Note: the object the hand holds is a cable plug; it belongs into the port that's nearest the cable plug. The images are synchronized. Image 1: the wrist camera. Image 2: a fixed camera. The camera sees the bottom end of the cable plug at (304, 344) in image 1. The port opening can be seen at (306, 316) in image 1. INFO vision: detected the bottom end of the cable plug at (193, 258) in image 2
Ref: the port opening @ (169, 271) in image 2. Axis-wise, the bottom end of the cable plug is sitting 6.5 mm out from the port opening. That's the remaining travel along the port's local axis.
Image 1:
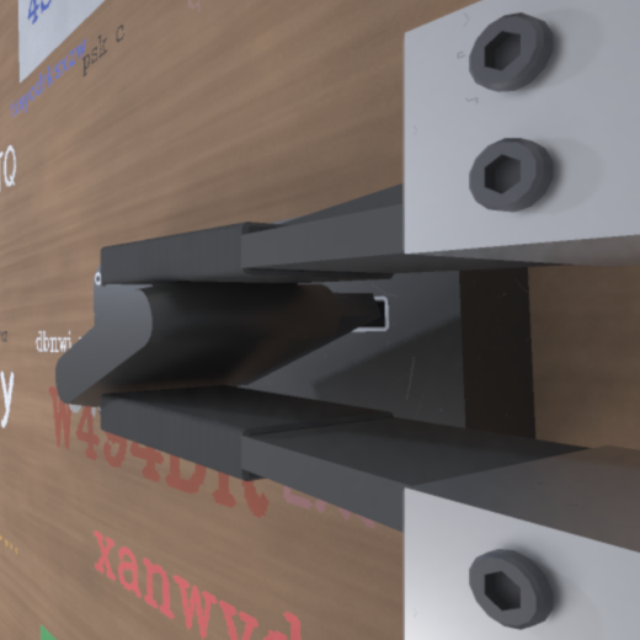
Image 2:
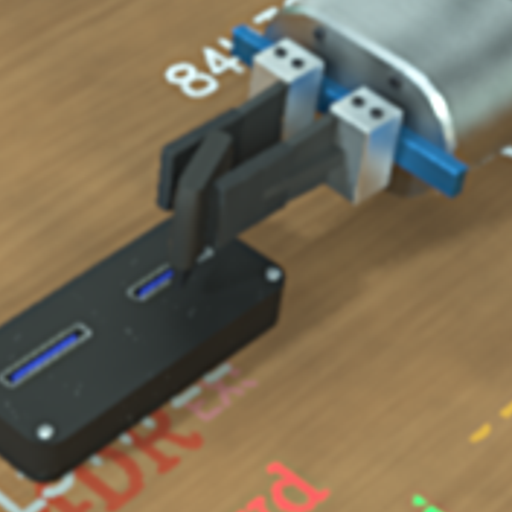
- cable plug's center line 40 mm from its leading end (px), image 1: (112, 351)
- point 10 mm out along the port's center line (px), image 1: (268, 317)
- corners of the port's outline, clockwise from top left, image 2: (128, 292), (199, 245), (210, 252), (139, 299)
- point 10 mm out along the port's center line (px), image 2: (172, 250)
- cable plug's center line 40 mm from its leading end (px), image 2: (204, 166)
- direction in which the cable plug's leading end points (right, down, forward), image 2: [-0.02, 0.71, 0.71]
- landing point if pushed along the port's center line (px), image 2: (191, 272)
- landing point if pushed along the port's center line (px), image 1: (329, 343)
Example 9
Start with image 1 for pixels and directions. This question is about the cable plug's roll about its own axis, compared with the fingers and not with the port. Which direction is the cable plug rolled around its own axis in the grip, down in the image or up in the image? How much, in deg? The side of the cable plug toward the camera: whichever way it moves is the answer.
up, 24.7°
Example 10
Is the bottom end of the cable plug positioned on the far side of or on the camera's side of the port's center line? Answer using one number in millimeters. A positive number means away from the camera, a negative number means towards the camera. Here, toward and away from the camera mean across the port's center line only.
-5.2
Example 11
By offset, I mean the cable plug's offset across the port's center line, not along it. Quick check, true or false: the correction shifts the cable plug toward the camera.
False
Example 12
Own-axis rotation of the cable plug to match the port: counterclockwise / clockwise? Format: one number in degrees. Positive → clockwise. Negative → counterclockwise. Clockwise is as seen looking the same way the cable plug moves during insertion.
22.3
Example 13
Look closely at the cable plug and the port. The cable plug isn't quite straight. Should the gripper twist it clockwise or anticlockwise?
clockwise
